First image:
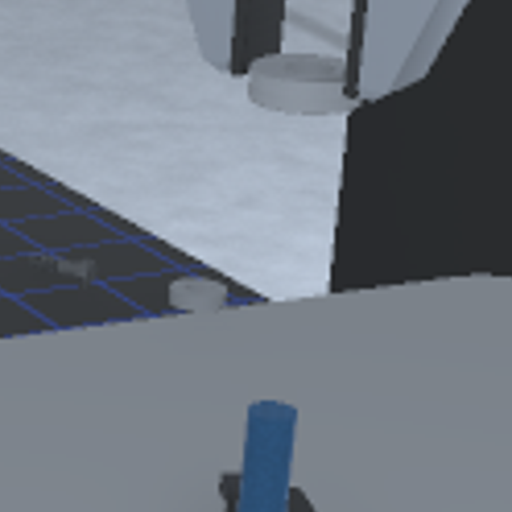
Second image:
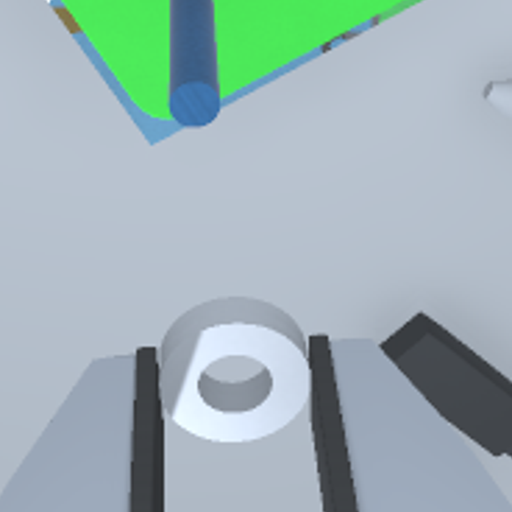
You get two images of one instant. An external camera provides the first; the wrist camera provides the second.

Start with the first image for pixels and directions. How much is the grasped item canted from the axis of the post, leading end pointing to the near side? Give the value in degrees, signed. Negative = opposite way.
0
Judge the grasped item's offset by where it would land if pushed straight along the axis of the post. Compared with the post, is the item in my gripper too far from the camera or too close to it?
It's too far from the camera.
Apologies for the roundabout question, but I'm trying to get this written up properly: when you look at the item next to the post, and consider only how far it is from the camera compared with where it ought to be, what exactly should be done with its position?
Move it closer to the camera
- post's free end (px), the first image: (272, 410)
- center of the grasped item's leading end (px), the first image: (304, 100)
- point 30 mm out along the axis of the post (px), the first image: (295, 194)
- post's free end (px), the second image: (194, 105)
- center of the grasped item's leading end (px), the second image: (233, 354)
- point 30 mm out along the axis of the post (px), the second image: (198, 245)
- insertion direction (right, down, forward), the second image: [-0.06, -0.45, 0.89]
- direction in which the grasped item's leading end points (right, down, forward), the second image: [-0.06, -0.45, 0.89]
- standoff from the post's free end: 40.8 mm
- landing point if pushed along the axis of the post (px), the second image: (219, 141)
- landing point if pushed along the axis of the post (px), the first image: (273, 393)
